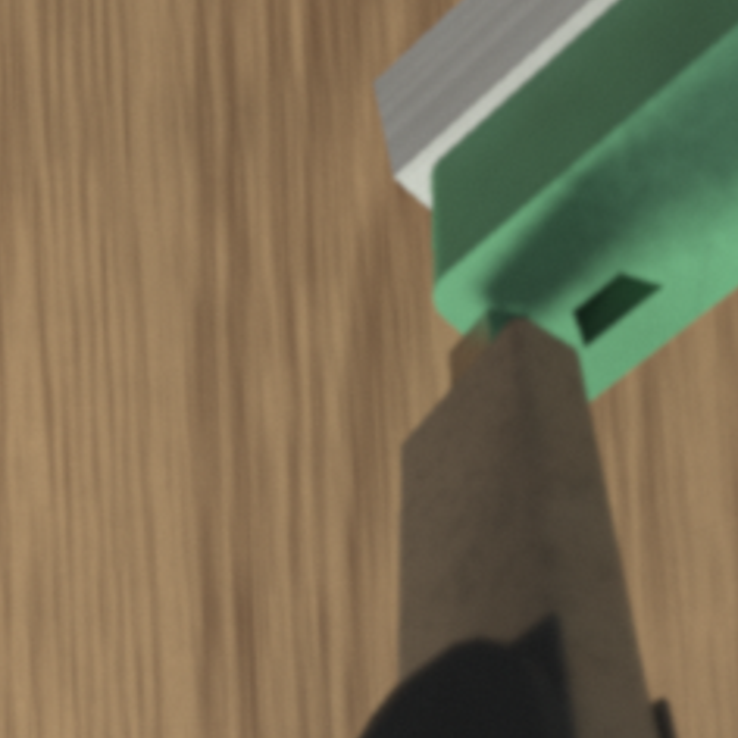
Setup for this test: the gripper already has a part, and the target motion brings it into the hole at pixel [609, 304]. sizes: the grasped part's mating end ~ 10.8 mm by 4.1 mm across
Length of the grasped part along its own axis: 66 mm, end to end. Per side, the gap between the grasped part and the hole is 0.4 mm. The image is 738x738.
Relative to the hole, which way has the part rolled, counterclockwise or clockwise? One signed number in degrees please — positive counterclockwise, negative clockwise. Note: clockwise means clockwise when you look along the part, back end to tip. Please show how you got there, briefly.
Across its tip, its midline runs from (468, 329) to (496, 347)
Matched to the hole, that would run from (470, 327) to (495, 349)
So it's rolled about 9° counterclockwise
Final answer: 9
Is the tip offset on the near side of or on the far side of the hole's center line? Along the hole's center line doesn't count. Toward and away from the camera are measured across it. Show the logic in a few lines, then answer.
Tip at (482, 338), hole at (609, 304)
Gap along the axis ≈ 7.4 mm
Pushed straight in, it lands at (479, 300)
Its miss has a component of 24.5 px to the near side
Scale that way ≈ 7.43 px/mm
Offset = 24.5 / 7.43 = 3.3 mm
Final answer: near side
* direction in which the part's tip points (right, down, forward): [0.00, -0.40, 0.92]
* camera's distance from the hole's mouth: 14.8 cm
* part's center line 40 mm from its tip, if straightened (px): (508, 629)
